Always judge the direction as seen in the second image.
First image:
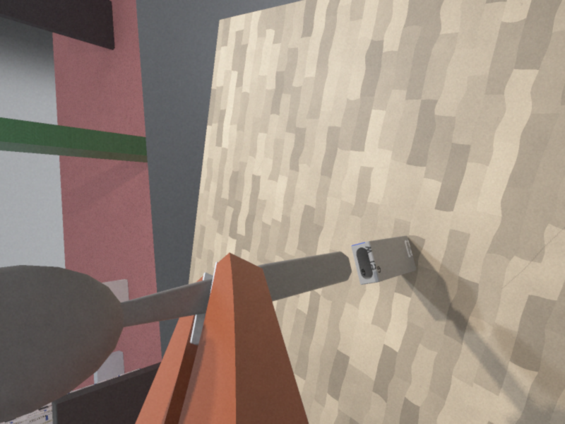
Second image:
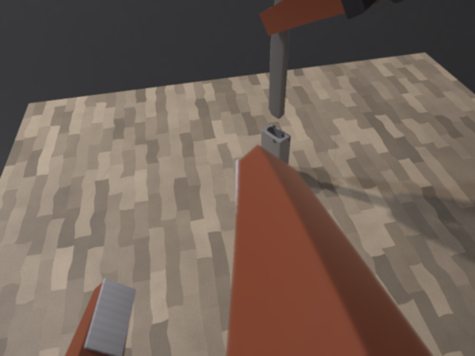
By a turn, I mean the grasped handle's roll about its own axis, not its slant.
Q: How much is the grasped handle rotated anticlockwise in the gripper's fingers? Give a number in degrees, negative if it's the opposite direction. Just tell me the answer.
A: -18
